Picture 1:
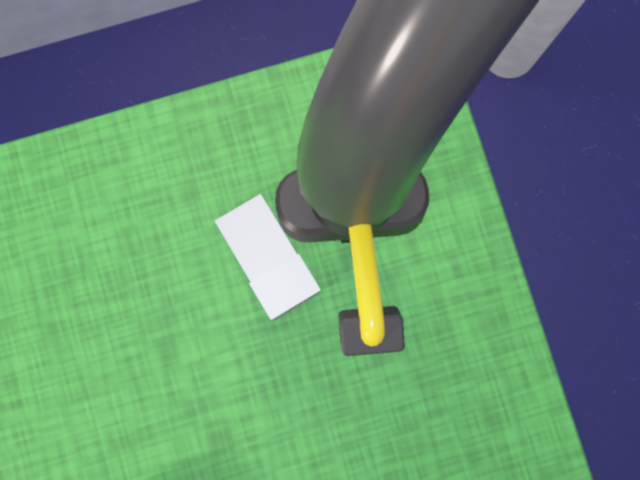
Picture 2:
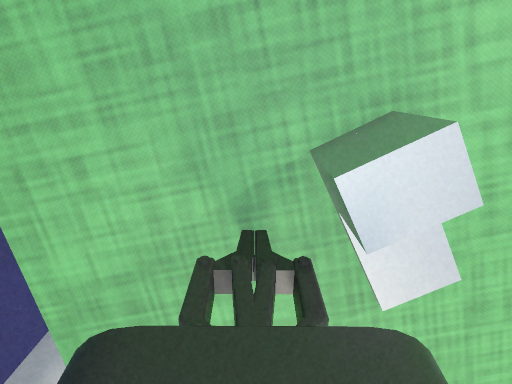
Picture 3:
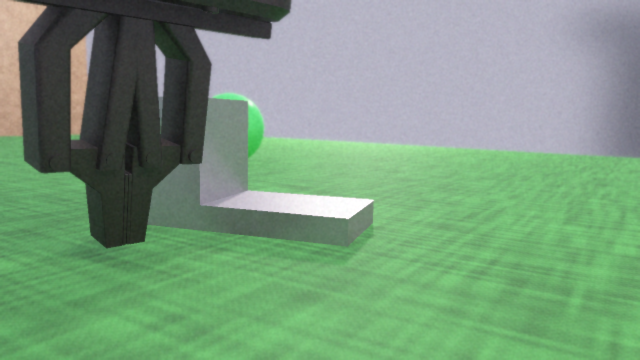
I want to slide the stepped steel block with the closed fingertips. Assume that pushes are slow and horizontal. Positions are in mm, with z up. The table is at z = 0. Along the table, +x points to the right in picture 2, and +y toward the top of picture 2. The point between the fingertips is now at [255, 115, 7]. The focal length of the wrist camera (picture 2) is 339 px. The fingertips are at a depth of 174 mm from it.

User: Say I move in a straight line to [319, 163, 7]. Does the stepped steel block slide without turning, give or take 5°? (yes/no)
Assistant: no

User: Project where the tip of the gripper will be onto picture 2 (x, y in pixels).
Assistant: [389, 148]

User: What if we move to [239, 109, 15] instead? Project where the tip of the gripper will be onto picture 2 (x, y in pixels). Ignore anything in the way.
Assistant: [223, 259]
